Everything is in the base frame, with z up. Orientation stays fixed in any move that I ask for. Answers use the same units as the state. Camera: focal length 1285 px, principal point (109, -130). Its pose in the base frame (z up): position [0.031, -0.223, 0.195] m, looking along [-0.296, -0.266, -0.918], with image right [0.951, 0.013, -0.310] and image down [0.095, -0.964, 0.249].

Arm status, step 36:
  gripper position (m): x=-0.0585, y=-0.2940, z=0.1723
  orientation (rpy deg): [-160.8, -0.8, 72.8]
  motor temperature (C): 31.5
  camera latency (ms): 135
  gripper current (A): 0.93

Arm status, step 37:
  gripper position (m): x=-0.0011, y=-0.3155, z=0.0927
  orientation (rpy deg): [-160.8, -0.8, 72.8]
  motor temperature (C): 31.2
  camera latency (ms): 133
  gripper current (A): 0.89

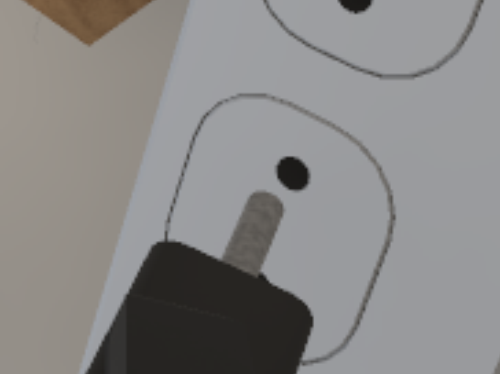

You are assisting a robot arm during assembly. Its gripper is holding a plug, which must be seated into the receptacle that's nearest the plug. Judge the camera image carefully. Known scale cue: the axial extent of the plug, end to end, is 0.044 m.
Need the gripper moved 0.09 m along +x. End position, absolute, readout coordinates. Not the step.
x=0.0889, y=-0.3155, z=0.0927
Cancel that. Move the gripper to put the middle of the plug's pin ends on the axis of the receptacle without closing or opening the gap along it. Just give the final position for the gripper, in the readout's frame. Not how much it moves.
x=-0.0071, y=-0.3243, z=0.0918
